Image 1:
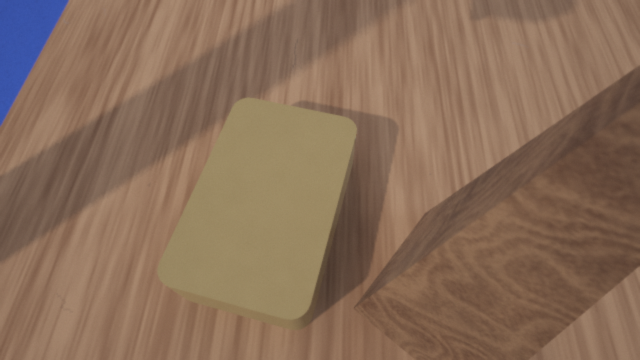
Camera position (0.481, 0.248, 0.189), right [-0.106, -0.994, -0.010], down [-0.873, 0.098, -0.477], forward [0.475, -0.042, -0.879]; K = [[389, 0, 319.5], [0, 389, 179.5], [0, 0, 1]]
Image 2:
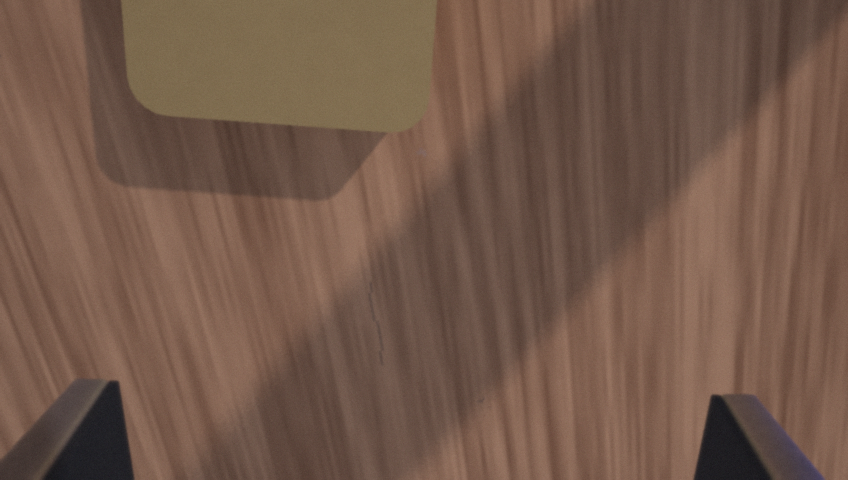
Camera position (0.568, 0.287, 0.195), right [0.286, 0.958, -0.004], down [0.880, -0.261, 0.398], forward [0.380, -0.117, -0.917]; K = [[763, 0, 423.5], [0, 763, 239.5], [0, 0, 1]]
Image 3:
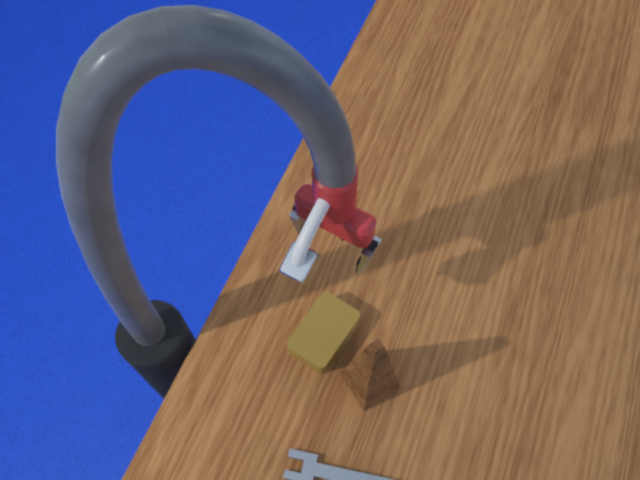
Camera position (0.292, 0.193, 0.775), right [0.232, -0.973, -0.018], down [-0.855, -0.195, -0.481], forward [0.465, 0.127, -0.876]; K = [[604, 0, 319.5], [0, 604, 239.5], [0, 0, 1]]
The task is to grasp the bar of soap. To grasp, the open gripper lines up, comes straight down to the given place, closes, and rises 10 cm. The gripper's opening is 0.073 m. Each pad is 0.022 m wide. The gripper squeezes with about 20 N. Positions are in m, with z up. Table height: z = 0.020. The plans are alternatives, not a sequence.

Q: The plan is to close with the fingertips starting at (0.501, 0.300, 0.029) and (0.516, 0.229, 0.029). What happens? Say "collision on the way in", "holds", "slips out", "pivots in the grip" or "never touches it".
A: collision on the way in

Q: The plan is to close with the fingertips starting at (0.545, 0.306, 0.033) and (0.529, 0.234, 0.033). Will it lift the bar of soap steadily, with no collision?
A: Yes

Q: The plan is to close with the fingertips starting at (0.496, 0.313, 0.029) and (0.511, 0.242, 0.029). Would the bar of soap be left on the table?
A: Yes.

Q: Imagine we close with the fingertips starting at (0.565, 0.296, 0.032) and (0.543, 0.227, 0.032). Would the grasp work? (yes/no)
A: yes

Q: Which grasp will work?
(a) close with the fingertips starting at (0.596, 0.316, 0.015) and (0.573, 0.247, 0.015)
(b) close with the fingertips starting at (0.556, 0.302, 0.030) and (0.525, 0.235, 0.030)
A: (b)

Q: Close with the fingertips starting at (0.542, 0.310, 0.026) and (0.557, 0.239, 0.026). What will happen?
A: A finger hits the bar of soap on the way in.
